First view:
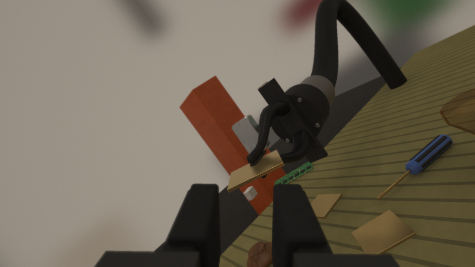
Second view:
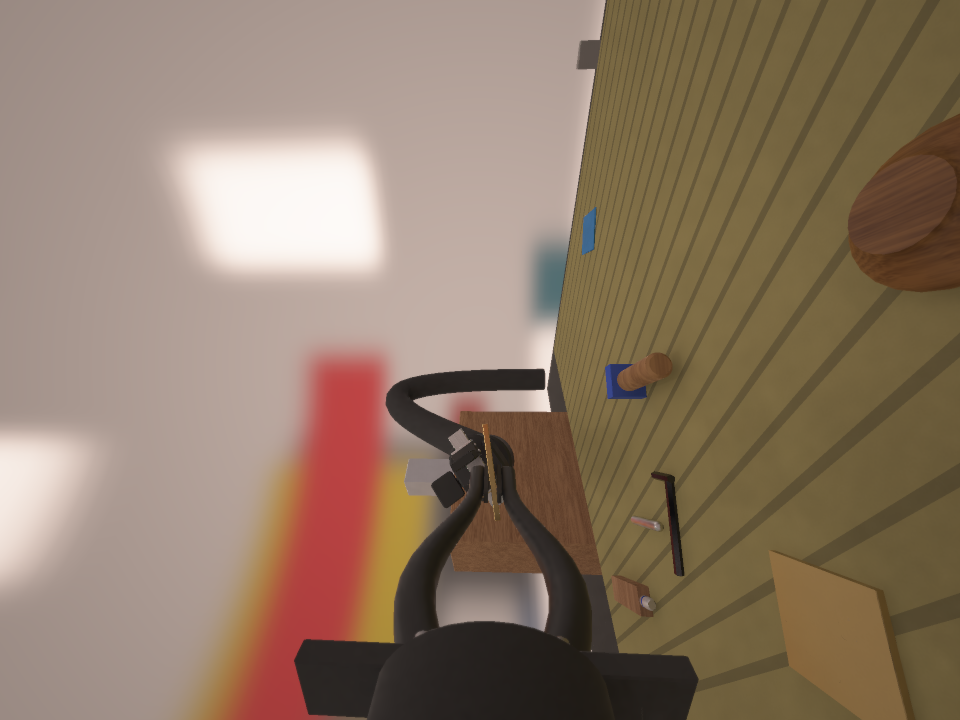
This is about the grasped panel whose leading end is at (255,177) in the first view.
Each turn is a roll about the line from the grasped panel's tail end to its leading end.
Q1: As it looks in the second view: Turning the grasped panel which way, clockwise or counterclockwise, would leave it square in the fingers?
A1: Clockwise
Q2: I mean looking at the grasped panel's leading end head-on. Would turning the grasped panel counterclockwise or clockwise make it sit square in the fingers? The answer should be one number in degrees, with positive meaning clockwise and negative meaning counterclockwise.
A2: -8.5
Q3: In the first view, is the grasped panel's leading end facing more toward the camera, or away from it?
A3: Toward
